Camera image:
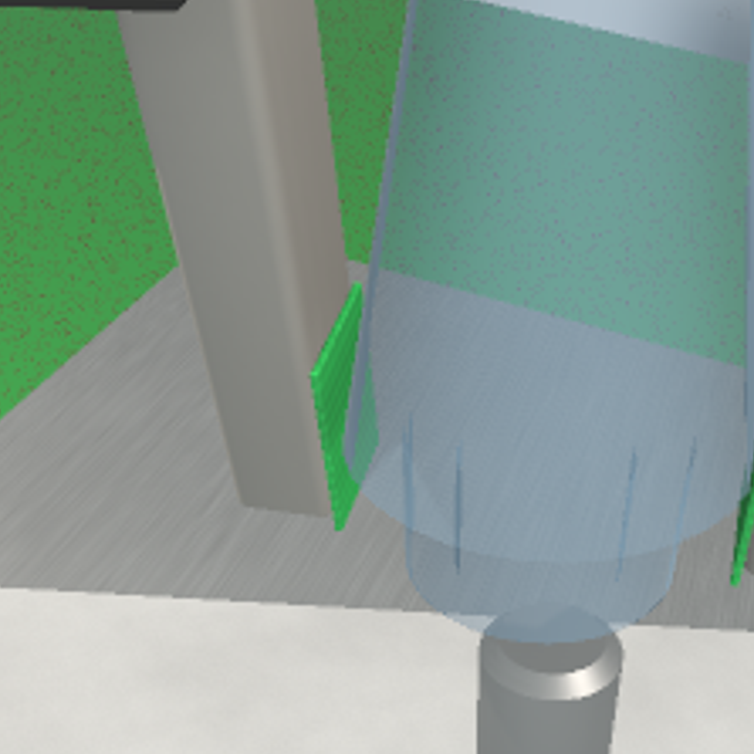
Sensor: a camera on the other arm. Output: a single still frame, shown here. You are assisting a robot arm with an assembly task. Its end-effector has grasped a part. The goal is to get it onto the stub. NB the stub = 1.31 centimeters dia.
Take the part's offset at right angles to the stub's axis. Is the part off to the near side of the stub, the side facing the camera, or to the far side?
near
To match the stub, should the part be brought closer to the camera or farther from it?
Farther
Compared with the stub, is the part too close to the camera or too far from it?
Too close
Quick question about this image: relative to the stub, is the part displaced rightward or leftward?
It's displaced leftward.
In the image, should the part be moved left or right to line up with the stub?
Right
